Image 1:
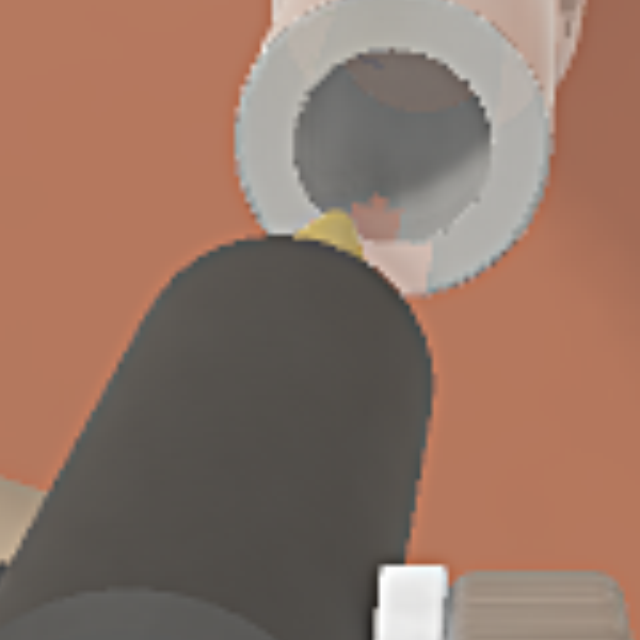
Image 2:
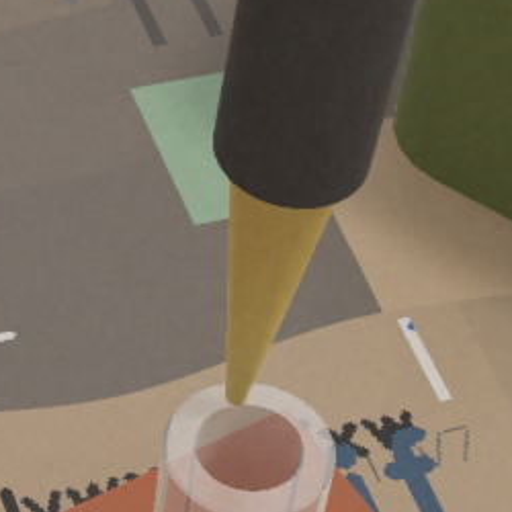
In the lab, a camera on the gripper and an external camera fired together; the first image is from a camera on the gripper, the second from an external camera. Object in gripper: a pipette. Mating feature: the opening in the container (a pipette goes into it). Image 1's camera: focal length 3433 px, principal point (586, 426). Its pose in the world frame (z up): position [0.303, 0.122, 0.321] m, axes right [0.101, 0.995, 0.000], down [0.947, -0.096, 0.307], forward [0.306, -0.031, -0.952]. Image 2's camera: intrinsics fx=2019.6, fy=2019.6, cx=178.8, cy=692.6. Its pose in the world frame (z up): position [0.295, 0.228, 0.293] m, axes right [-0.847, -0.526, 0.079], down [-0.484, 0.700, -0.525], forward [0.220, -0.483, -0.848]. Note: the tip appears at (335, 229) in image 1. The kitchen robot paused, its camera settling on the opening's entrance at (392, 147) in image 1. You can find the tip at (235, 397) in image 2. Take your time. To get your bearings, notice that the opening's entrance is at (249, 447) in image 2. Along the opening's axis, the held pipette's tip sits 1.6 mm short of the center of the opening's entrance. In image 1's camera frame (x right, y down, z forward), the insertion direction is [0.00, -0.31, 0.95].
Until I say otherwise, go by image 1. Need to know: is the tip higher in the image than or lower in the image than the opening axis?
lower
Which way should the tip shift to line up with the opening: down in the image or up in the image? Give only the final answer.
up
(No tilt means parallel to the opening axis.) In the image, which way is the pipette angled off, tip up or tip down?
Tip down
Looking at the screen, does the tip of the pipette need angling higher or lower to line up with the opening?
Higher
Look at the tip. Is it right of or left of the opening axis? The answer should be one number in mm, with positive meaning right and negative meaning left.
-3.2
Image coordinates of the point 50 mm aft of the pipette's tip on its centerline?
(251, 471)
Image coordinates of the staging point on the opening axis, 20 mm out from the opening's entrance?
(371, 237)
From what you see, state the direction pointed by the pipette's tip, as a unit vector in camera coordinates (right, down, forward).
[0.00, -0.26, 0.97]
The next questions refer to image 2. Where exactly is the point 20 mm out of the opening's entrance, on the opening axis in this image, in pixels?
(272, 314)
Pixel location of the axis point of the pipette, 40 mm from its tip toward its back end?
(301, 108)
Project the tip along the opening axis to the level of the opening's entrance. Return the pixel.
(234, 407)
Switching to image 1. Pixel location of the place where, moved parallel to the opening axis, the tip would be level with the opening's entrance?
(337, 221)
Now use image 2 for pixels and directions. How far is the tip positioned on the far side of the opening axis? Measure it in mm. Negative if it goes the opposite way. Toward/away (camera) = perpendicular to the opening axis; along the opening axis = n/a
4.9
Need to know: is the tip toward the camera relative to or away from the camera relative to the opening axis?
away
